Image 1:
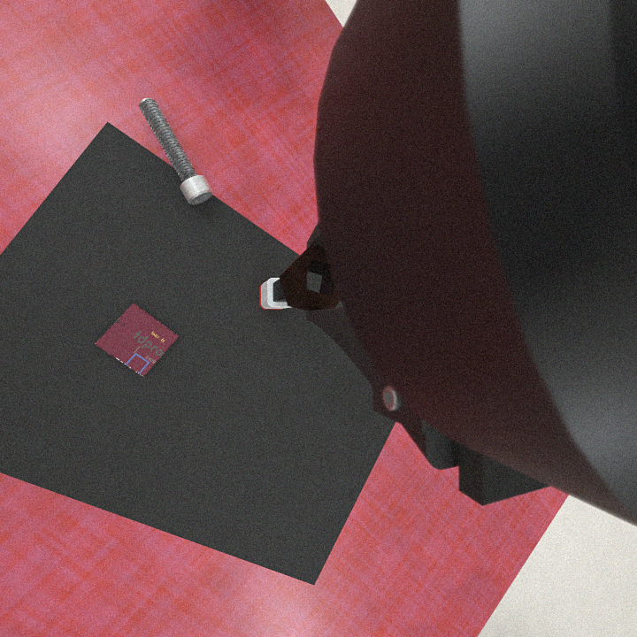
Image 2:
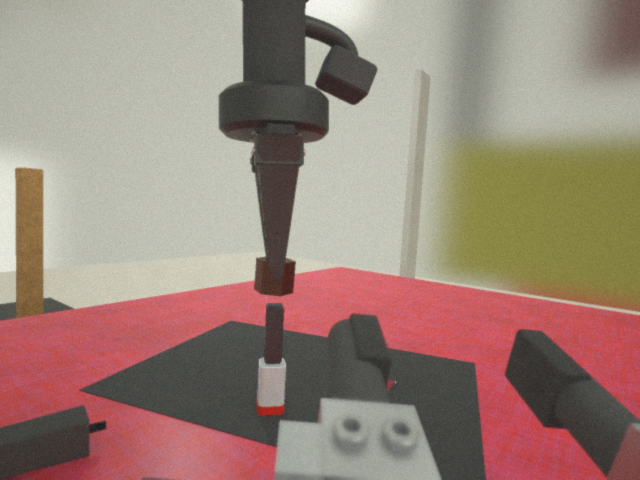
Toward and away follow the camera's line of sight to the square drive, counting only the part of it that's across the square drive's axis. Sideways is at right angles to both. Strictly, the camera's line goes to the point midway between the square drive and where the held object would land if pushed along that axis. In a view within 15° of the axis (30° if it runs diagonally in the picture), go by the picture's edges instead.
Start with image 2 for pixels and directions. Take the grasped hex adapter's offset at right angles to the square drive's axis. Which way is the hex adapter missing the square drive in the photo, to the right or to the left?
It's missing it to the left.
